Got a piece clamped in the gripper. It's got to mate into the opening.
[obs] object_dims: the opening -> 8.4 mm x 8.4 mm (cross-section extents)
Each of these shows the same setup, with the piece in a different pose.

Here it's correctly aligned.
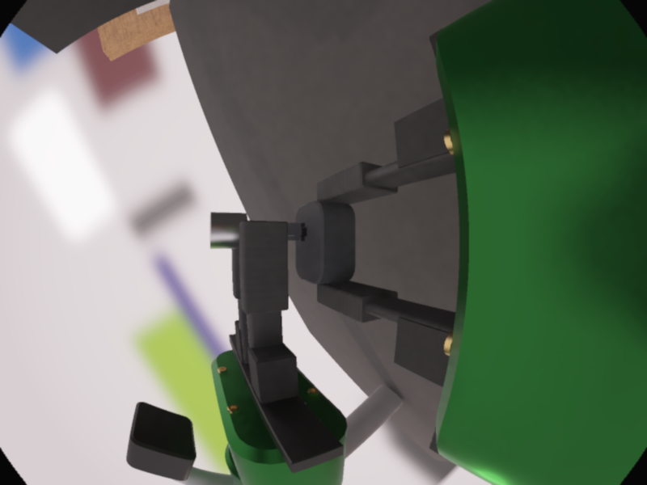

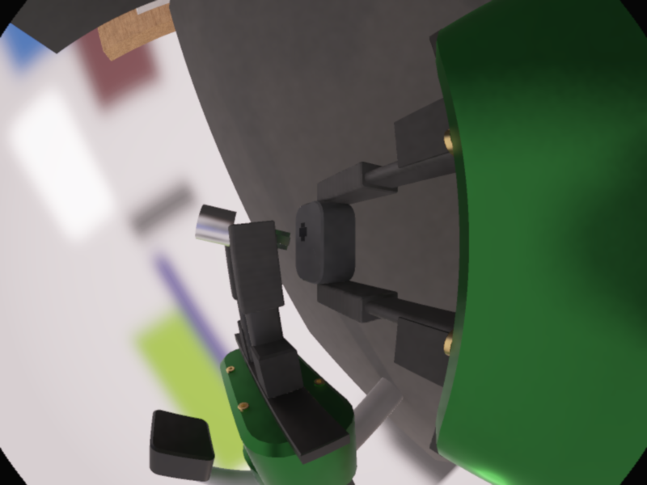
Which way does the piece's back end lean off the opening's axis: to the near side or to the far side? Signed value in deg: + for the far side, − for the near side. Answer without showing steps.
8
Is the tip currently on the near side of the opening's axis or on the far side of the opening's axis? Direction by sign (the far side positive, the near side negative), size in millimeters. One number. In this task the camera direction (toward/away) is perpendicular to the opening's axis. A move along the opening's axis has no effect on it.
-1.1
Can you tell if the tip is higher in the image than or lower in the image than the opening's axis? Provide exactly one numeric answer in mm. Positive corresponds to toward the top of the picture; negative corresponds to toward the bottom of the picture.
-4.4
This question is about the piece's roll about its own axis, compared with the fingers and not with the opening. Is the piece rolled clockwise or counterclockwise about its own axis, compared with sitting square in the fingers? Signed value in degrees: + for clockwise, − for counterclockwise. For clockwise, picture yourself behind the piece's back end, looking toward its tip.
3
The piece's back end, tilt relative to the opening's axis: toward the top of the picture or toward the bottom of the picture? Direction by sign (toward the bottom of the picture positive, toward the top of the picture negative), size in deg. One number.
-12
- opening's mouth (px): [302, 231]
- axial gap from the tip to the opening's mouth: 7.6 mm

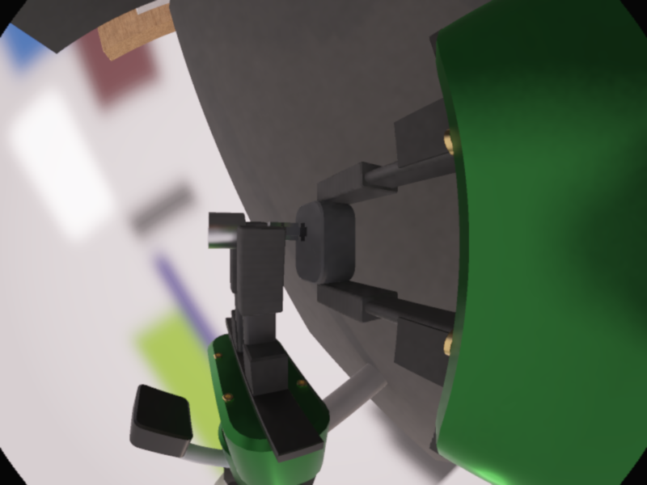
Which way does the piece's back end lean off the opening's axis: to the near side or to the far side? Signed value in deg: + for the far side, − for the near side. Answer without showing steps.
0
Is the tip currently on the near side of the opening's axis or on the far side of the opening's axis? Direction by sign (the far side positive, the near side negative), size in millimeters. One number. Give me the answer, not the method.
-0.2
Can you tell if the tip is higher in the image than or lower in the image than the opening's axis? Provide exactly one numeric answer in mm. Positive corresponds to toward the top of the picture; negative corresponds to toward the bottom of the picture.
0.1
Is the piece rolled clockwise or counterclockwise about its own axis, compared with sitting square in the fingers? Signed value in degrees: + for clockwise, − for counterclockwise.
-9
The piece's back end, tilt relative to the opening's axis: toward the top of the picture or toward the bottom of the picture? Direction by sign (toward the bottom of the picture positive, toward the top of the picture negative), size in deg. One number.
0
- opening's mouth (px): [302, 231]
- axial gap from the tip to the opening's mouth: 3.0 mm

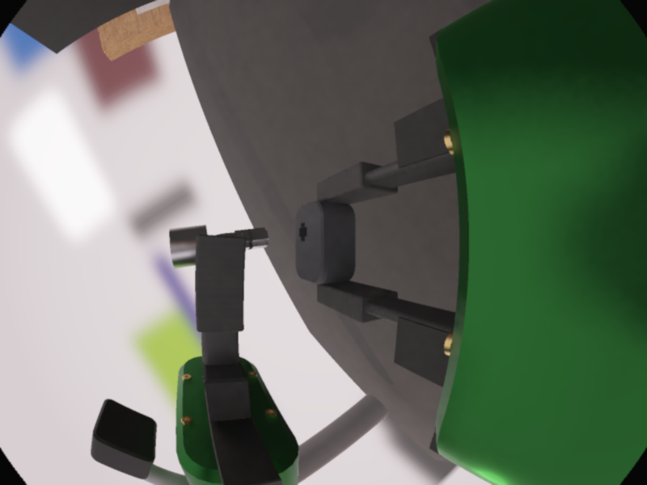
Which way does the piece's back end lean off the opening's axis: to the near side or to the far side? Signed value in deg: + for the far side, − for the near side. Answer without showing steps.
-2
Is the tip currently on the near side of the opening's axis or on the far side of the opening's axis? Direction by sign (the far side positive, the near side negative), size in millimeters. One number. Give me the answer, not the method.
-1.7
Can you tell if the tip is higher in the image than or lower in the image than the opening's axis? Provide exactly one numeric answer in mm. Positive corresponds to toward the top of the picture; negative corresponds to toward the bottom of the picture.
-2.6
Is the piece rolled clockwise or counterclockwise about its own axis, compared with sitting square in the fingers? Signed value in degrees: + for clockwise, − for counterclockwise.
-19
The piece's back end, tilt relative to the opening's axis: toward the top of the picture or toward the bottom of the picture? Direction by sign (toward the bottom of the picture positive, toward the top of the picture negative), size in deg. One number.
7
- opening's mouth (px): [302, 231]
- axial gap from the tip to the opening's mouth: 17.8 mm

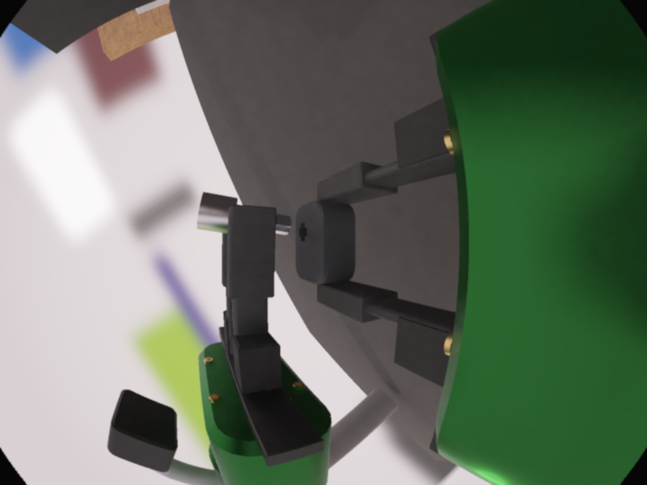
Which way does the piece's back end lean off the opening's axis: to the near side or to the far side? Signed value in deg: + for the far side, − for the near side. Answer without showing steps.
3
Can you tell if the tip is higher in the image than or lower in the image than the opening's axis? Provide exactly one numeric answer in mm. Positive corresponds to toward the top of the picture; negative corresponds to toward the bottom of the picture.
2.6
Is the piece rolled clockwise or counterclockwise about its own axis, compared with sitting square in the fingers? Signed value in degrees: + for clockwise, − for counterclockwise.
-14
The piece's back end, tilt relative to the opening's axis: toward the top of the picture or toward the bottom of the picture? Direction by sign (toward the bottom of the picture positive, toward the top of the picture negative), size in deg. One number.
-8
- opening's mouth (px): [302, 231]
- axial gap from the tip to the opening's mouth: 7.0 mm
